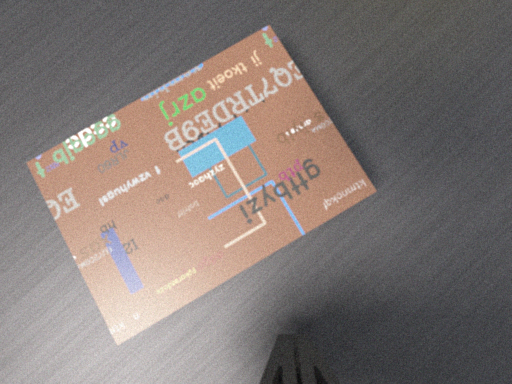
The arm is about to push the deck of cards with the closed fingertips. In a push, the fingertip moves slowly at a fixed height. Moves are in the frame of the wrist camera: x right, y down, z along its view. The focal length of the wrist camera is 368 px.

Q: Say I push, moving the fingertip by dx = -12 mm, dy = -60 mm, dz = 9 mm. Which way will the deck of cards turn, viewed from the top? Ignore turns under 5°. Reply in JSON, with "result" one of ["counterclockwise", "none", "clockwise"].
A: {"result": "counterclockwise"}

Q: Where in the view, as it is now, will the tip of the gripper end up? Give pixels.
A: (257, 170)

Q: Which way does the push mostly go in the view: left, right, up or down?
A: up

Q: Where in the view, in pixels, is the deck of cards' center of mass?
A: (202, 181)
